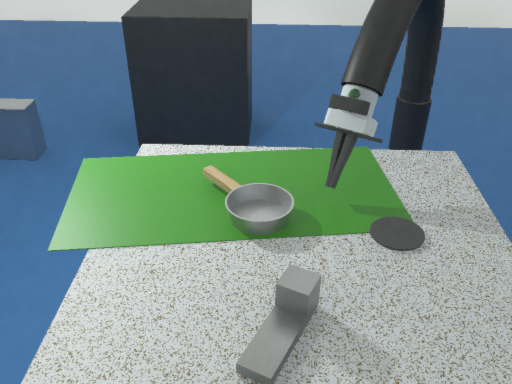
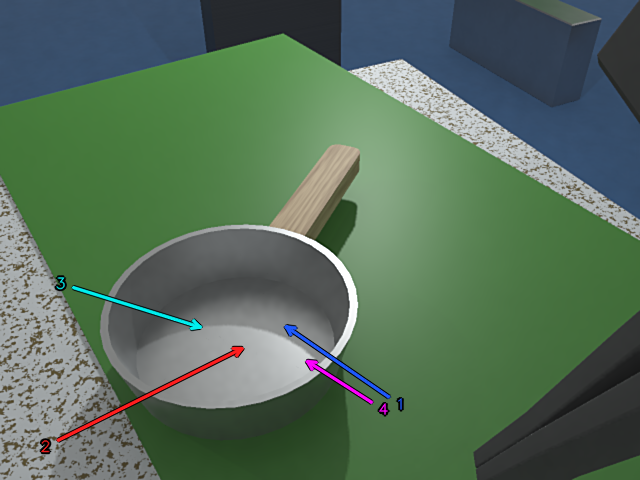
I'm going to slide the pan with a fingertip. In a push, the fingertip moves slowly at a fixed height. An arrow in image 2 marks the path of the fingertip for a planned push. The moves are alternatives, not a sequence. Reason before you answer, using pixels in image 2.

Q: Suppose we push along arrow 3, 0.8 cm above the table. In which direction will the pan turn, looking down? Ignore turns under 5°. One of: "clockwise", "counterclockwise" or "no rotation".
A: Center of mass: [244, 320]
Path: [73, 287] to [200, 327]
Looking along the push, its line passes 1.0 cm right of the center of mass.
Pushing on the right turns it counterclockwise.
Answer: counterclockwise

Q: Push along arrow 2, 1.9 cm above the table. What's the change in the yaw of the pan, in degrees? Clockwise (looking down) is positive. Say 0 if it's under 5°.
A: Center of mass: [244, 320]
Path: [58, 440] to [241, 348]
Looking along the push, its line passes 2.2 cm right of the center of mass.
Pushing on the right turns it counterclockwise.
Answer: -32
